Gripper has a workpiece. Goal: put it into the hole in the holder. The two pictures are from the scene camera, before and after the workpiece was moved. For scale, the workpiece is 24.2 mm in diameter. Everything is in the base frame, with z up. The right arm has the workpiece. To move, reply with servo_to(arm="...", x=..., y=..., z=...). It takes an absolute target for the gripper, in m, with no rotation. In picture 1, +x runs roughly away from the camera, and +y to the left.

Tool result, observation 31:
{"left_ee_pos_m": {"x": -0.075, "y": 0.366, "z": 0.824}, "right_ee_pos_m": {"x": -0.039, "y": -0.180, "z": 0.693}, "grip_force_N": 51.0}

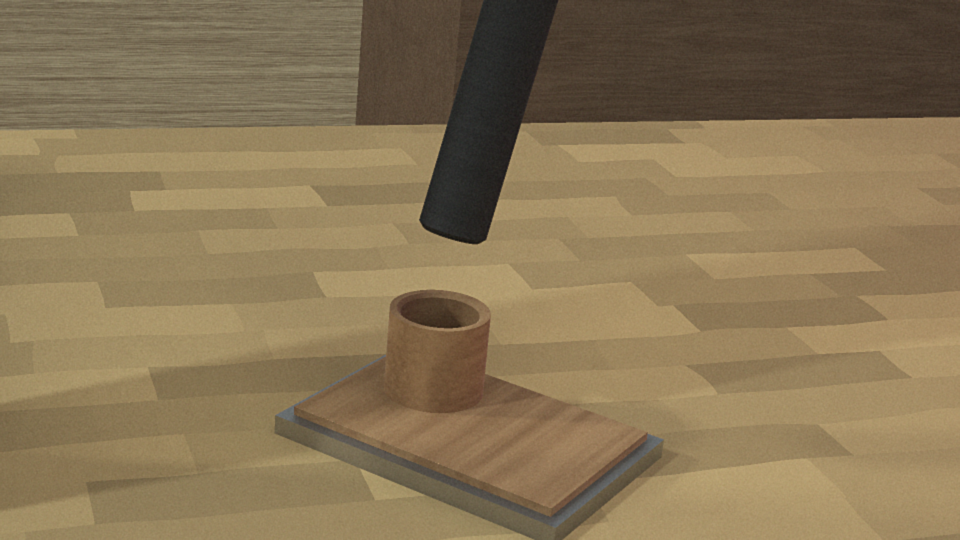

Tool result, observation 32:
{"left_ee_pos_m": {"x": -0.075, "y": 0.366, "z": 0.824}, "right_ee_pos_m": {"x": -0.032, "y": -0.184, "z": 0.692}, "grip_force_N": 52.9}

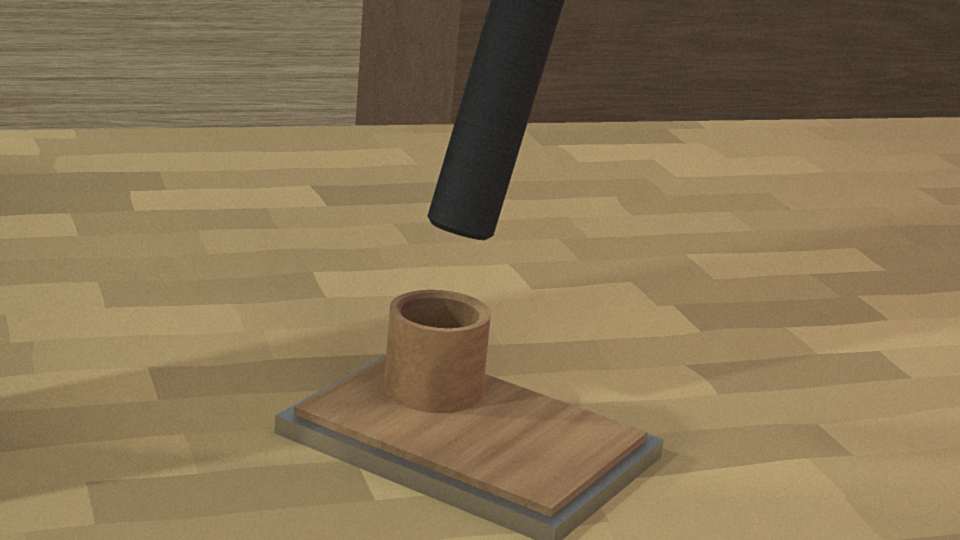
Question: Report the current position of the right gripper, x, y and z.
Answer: {"x": -0.032, "y": -0.184, "z": 0.692}

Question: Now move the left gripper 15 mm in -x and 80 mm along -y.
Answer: servo_to(arm="left", x=-0.090, y=0.286, z=0.824)

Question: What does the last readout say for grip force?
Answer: 52.9 N
